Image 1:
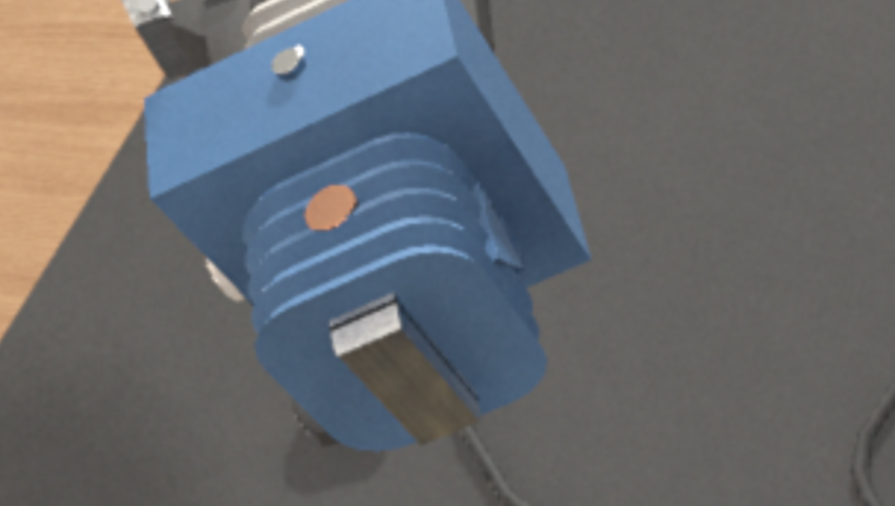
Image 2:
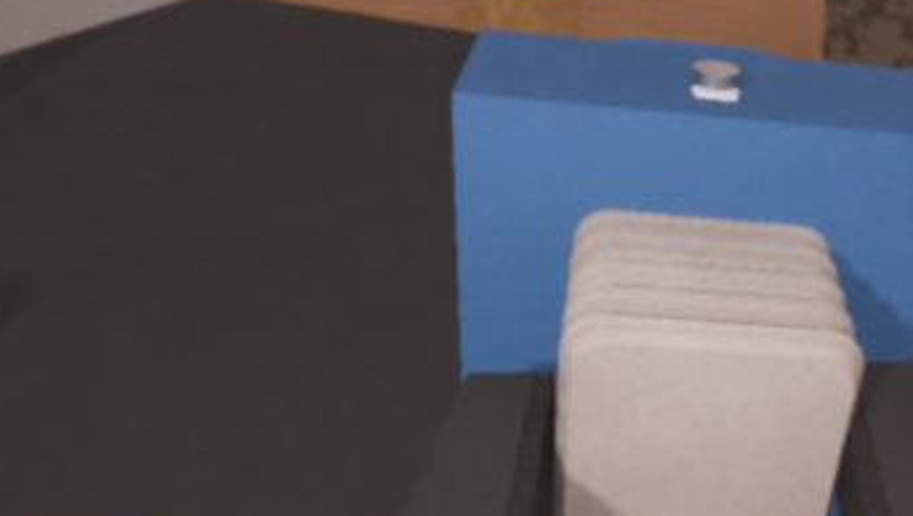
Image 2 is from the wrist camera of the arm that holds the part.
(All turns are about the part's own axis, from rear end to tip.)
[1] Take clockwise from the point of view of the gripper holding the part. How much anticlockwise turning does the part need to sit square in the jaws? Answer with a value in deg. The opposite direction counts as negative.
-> +7
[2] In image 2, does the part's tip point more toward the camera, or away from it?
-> away
